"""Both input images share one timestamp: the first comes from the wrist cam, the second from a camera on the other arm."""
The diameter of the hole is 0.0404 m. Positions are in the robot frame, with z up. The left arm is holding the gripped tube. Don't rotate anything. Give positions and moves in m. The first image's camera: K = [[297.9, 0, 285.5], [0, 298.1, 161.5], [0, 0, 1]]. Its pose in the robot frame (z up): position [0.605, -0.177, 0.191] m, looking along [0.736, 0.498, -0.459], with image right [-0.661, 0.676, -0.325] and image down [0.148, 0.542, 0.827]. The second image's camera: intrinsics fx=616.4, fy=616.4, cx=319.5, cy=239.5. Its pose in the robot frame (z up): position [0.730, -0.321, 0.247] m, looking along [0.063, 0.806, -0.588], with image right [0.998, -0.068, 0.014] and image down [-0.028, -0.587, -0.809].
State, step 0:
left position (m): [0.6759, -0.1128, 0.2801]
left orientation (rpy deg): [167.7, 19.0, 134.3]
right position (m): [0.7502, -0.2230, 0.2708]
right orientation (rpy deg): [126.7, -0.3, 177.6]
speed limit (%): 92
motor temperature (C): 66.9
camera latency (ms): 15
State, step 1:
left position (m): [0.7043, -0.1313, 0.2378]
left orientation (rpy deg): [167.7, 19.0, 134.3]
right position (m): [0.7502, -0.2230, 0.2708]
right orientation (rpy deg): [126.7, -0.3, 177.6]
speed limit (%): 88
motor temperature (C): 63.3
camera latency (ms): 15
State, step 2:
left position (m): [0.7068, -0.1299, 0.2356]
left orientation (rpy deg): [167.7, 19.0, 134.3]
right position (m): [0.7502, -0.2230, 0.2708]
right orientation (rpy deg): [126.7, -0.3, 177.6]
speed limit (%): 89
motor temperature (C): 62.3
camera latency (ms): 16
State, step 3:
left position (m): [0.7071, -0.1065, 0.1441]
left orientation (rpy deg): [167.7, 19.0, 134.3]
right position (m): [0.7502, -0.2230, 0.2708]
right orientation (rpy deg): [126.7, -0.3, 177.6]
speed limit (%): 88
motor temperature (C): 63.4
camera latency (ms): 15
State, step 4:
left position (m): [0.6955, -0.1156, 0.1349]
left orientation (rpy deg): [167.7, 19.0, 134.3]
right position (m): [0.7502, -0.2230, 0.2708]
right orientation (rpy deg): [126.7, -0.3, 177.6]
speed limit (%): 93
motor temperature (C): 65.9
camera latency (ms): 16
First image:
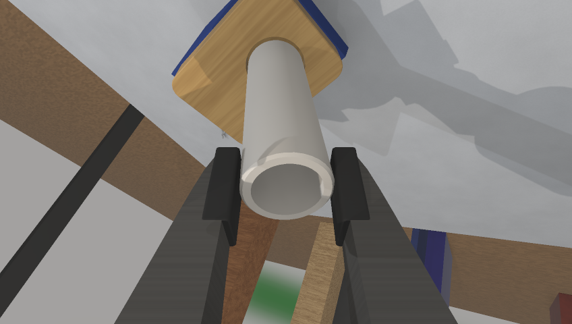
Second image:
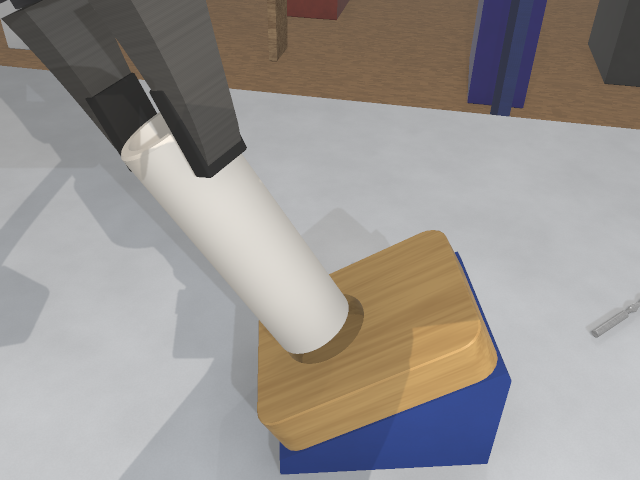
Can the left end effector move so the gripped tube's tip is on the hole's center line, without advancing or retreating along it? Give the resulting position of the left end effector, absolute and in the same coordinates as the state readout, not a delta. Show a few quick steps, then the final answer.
Now at [0.6955, -0.1156, 0.1349]
Move by [0.0016, 0.0018, 0.0009]
x: 0.6955 + 0.0016 = 0.6971
y: -0.1156 + 0.0018 = -0.1138
z: 0.1349 + 0.0009 = 0.1358
=> [0.6971, -0.1138, 0.1358]
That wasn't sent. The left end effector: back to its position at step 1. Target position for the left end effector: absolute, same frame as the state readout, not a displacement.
[0.7043, -0.1313, 0.2378]
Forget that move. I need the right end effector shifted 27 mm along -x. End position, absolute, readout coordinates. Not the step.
[0.7232, -0.2230, 0.2708]
